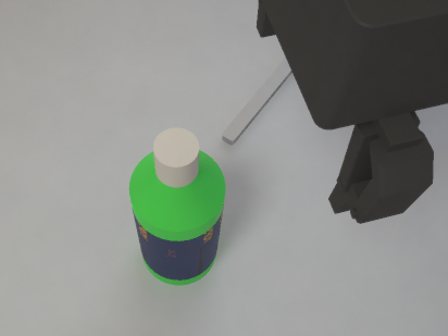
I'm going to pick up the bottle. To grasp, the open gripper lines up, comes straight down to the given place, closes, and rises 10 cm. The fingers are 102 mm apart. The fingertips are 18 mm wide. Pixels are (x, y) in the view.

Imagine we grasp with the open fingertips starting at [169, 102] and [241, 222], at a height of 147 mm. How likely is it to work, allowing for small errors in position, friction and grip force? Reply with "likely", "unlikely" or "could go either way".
unlikely
